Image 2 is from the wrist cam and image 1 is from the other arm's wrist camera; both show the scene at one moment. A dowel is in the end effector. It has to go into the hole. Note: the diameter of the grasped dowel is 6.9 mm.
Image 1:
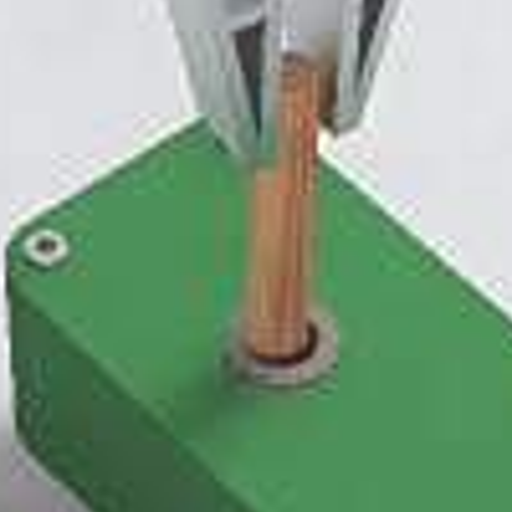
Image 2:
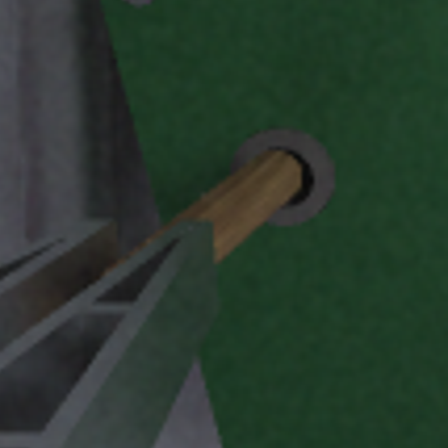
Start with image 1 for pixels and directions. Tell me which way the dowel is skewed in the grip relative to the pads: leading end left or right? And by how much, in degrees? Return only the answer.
0°
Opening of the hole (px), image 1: (282, 338)
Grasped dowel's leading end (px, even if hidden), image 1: (276, 336)
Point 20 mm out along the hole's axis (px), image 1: (288, 213)
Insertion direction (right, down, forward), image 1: [0.09, 0.55, 0.83]
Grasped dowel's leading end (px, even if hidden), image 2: (276, 174)
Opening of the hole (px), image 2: (281, 178)
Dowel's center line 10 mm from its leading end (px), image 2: (243, 201)
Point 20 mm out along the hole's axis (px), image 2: (211, 236)
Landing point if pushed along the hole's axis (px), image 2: (277, 173)
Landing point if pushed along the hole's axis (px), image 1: (276, 337)
